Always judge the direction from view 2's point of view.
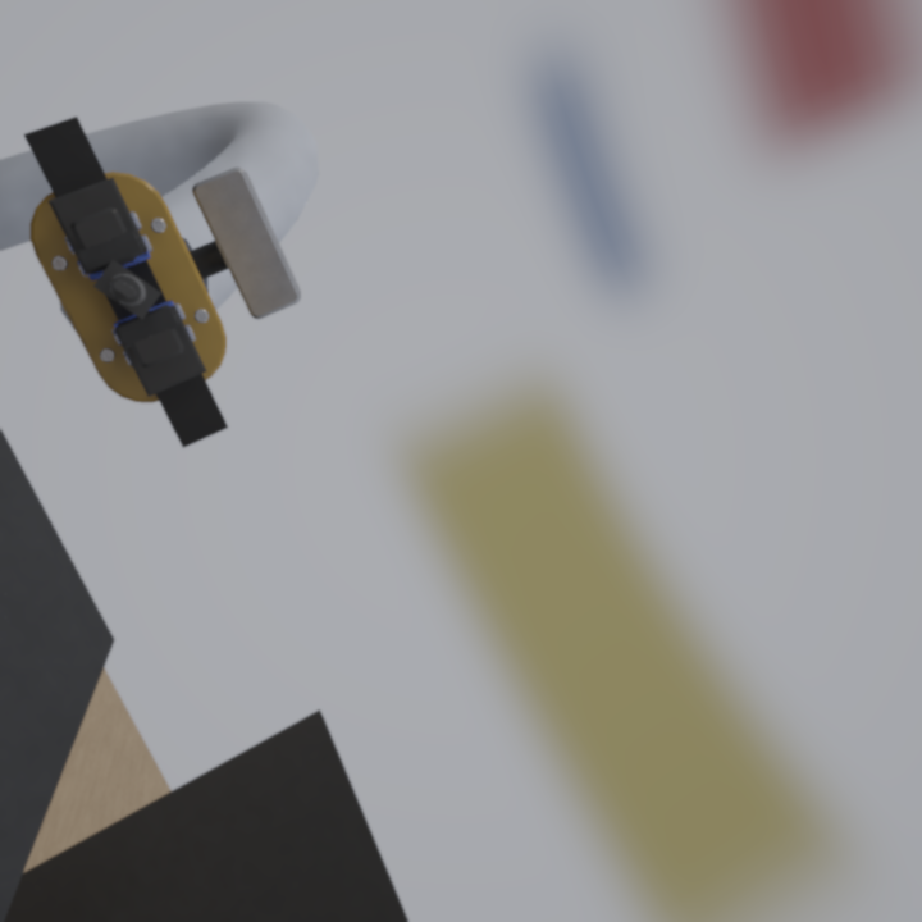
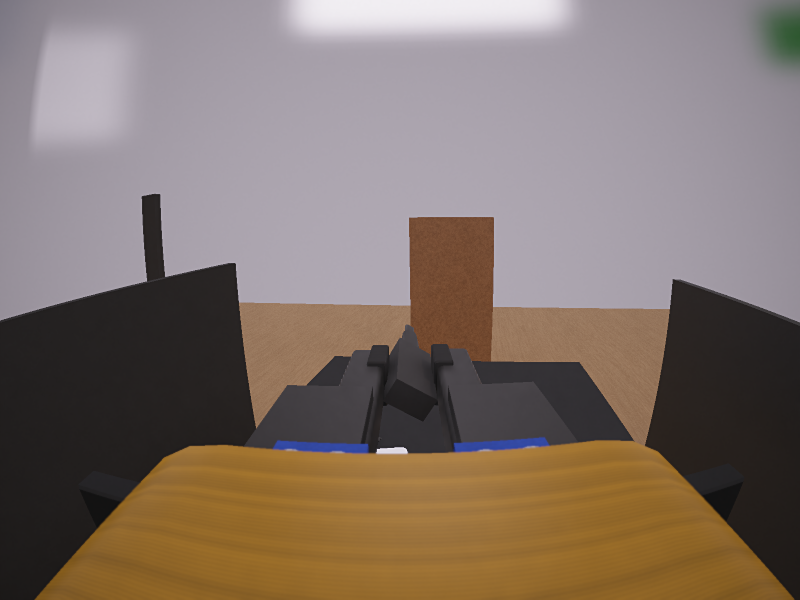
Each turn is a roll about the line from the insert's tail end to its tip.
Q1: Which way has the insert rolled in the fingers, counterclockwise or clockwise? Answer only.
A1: Clockwise
